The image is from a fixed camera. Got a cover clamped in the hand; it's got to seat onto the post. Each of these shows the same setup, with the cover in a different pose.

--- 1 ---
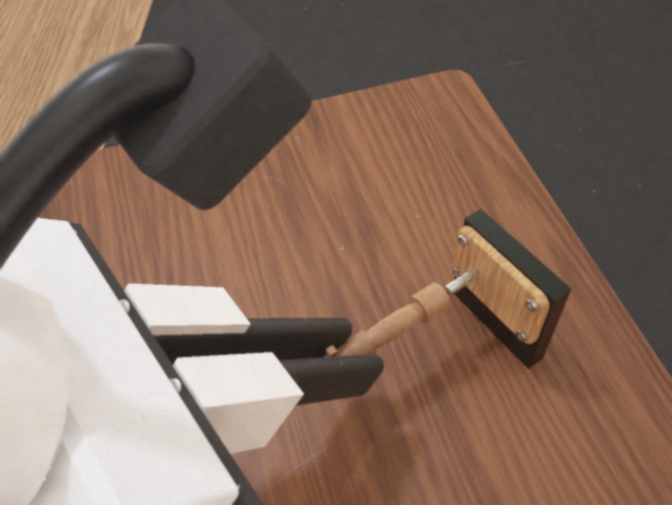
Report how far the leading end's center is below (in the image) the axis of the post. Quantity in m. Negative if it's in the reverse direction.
0.0000

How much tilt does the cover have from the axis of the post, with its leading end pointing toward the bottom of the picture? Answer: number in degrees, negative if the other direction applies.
0

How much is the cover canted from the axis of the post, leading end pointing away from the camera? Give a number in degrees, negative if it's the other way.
0

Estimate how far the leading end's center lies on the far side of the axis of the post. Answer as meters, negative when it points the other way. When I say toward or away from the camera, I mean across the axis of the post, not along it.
0.0000

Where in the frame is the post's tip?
(446, 291)

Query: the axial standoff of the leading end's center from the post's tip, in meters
0.0031 m

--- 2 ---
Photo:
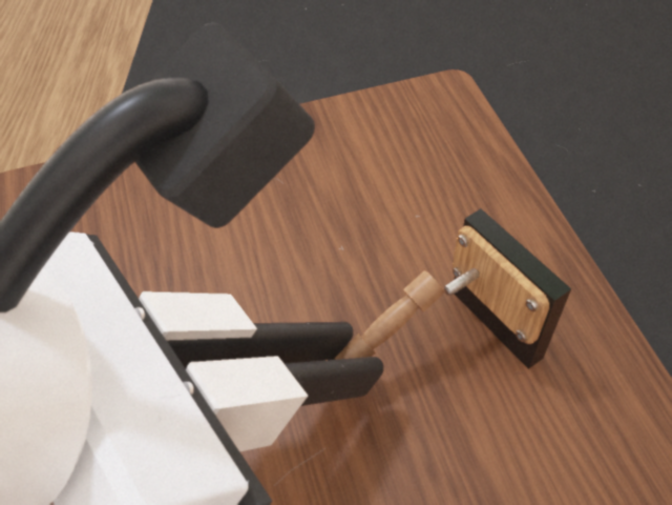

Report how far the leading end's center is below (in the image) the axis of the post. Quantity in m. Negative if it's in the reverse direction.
-0.0069

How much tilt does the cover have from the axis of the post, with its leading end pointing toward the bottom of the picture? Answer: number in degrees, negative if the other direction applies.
-10

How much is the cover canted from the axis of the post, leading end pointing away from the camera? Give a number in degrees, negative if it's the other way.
-20

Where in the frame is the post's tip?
(446, 291)

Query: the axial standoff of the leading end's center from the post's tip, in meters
0.0028 m

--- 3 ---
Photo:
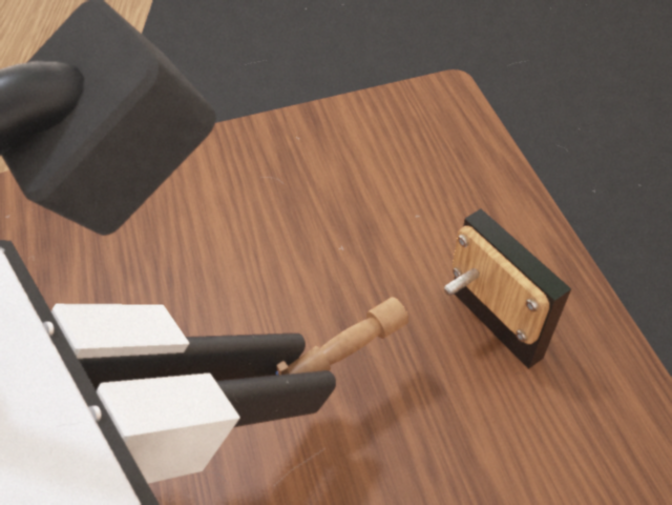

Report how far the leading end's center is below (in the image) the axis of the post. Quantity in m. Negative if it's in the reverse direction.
-0.0044

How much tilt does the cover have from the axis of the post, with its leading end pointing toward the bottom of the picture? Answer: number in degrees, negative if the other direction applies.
1

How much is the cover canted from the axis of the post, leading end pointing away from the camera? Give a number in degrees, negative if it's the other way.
1

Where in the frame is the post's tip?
(446, 291)

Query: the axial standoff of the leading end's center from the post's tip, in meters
0.0248 m

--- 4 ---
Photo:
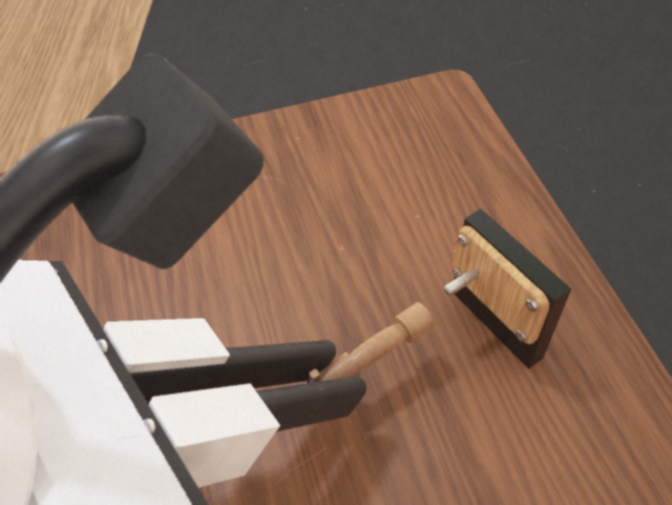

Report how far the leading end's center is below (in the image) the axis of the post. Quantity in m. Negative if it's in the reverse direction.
0.0034

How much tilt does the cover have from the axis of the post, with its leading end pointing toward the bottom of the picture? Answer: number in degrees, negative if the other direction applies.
-1

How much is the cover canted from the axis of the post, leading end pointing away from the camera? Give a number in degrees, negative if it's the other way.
-2

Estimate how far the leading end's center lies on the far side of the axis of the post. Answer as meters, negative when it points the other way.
0.0083

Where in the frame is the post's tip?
(446, 291)

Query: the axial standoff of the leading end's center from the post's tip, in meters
0.0116 m

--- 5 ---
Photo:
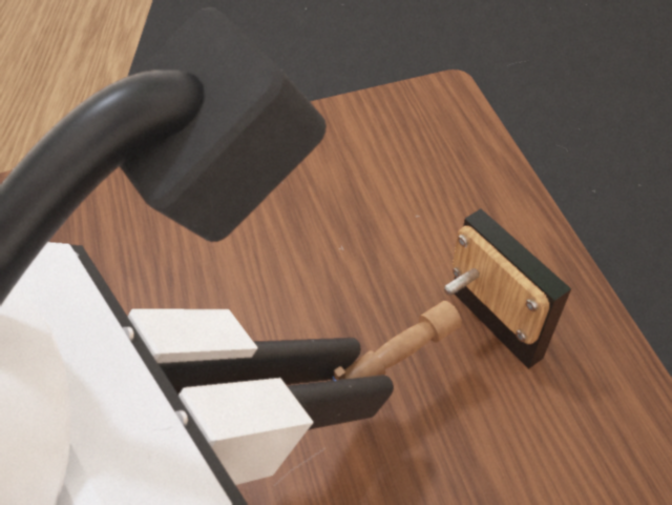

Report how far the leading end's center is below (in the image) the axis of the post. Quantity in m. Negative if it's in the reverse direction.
0.0095

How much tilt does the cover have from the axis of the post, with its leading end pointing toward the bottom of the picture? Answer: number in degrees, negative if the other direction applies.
0

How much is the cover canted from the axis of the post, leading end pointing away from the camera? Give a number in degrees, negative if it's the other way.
0

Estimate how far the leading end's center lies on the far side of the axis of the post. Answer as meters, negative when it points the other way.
-0.0058

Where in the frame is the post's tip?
(446, 291)

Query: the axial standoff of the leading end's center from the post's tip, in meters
0.0065 m
